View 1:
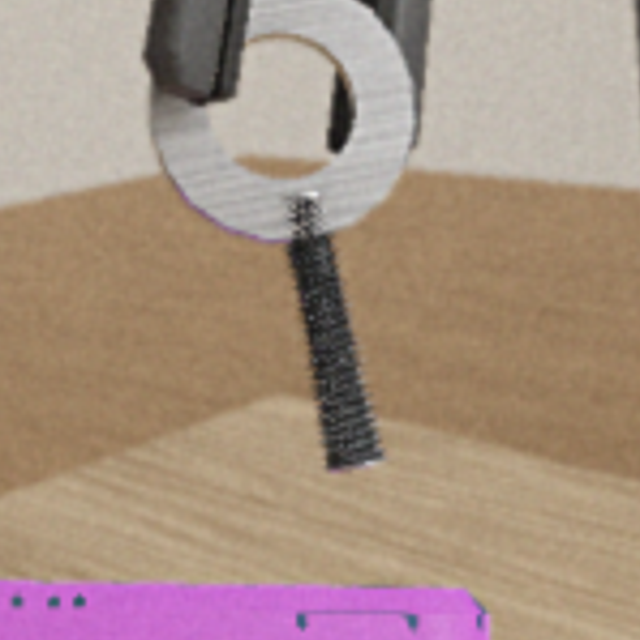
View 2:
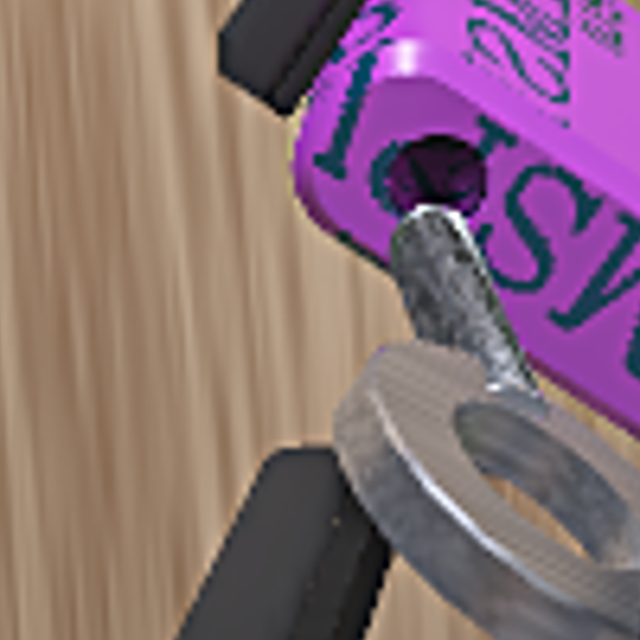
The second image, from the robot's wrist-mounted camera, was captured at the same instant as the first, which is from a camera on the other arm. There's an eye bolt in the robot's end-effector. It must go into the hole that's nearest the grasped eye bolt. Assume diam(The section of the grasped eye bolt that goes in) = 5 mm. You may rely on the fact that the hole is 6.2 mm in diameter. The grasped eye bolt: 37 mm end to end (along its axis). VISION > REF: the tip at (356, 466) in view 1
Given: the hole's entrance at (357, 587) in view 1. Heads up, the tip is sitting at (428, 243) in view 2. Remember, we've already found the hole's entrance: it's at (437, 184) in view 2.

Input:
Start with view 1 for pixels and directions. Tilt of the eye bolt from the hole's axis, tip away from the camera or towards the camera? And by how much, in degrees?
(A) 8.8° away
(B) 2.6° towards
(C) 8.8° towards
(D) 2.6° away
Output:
A
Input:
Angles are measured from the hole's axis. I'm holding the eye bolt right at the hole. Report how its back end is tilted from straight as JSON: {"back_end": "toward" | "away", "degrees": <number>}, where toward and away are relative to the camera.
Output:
{"back_end": "toward", "degrees": 8.8}
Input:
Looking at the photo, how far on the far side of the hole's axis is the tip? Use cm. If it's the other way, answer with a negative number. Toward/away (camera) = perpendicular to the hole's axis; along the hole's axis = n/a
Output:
-0.01
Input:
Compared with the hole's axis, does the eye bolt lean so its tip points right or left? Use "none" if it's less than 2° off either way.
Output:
Right
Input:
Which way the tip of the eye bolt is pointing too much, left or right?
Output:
It points too much to the right.
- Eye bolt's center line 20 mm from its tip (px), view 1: (299, 195)
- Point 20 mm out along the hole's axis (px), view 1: (348, 301)
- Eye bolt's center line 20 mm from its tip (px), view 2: (501, 431)
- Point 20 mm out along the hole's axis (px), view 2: (417, 354)
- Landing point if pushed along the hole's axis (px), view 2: (436, 181)
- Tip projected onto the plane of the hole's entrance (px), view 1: (360, 587)
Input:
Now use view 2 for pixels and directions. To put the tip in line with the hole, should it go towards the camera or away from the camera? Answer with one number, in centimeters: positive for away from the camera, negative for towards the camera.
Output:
0.02
